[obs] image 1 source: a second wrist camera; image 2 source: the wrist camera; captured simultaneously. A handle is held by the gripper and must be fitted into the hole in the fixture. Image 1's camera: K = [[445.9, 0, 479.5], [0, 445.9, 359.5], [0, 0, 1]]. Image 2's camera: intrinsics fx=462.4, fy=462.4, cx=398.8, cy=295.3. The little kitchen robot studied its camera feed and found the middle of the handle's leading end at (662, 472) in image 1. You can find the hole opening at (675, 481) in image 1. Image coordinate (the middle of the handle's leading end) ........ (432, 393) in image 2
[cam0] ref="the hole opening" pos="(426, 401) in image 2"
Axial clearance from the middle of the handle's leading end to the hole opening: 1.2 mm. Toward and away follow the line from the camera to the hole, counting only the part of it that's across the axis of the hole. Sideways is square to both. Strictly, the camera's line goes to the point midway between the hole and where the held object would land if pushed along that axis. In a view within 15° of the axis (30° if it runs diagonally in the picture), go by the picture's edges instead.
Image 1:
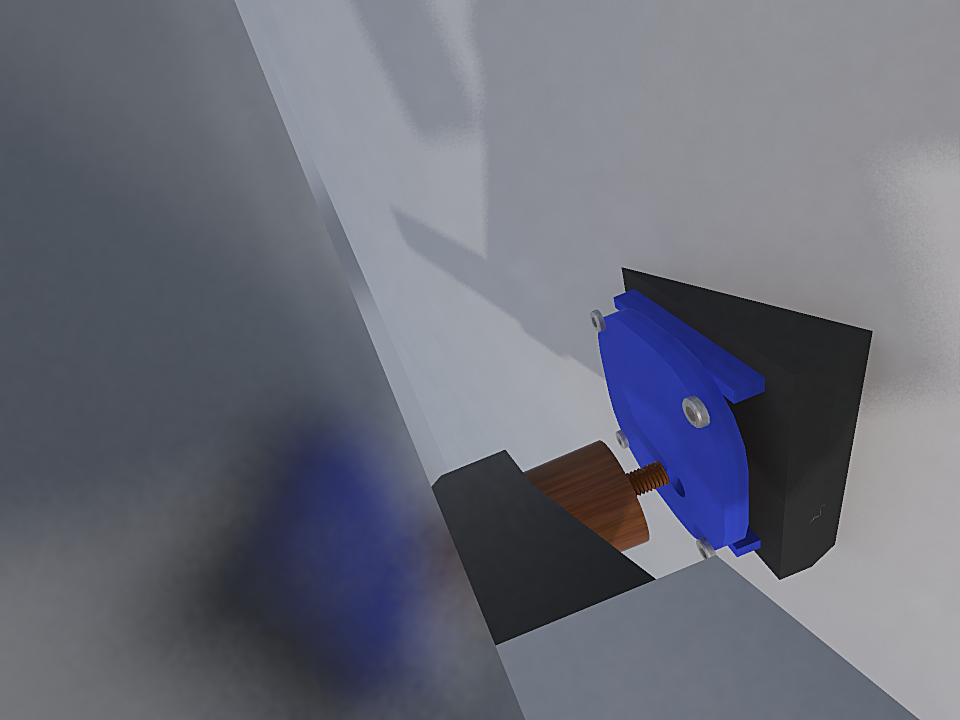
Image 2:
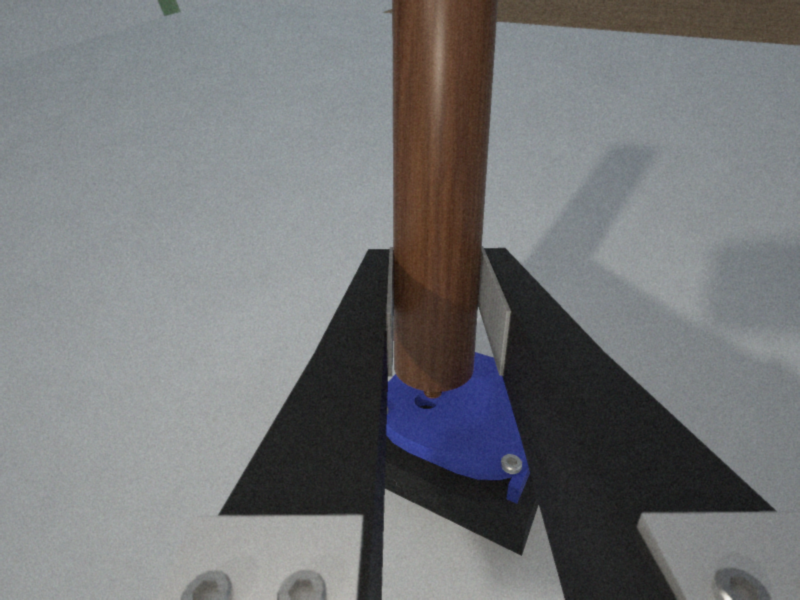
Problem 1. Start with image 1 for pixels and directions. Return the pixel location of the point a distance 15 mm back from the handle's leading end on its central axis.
(604, 495)
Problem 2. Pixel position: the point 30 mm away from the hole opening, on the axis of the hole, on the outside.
(556, 530)
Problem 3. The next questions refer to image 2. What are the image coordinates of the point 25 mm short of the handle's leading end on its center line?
(434, 326)
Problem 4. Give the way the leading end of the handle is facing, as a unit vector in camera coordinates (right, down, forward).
[0.01, 0.88, 0.47]
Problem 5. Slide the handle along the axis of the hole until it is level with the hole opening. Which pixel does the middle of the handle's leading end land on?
(432, 395)
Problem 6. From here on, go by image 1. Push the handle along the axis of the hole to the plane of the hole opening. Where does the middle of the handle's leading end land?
(667, 470)
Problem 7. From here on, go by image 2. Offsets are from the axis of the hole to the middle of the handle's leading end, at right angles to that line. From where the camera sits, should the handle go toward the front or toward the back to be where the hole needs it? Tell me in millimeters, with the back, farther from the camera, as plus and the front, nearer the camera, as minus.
-2.6 mm
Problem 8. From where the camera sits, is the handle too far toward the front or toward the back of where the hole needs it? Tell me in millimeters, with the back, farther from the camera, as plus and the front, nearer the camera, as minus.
+2.6 mm
